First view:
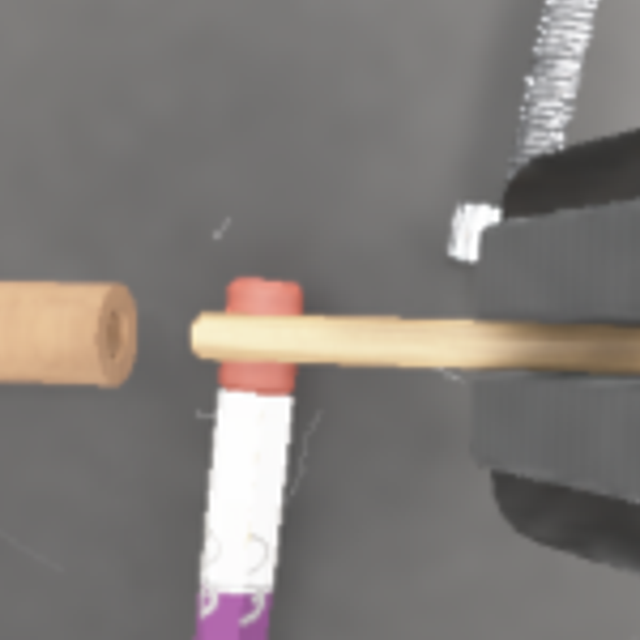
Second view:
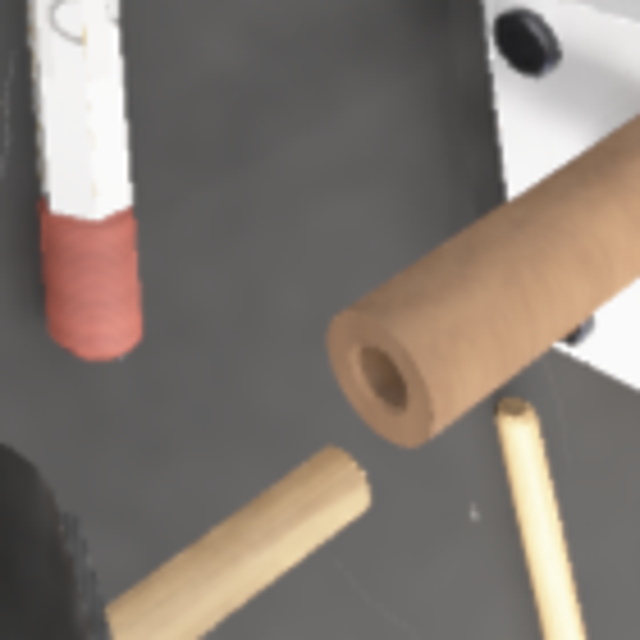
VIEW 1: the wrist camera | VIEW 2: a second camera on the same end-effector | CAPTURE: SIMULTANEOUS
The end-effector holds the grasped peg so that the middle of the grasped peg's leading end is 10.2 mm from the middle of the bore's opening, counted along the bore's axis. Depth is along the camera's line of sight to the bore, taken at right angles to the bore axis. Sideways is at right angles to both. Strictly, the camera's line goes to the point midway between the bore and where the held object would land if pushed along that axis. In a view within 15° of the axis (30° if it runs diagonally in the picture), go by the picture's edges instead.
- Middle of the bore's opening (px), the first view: [117, 335]
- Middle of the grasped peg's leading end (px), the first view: [197, 335]
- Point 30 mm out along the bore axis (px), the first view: [411, 344]
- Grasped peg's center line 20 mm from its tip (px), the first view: [402, 342]
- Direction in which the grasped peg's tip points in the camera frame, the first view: [-0.98, -0.03, 0.20]
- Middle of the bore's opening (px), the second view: [378, 377]
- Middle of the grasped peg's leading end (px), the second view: [350, 474]
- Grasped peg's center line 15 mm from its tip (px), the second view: [214, 575]
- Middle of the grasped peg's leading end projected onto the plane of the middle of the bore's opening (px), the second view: [433, 411]
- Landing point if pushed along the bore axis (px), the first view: [96, 332]

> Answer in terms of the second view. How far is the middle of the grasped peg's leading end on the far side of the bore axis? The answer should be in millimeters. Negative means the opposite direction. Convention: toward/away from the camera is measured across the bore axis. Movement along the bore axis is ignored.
-3.4
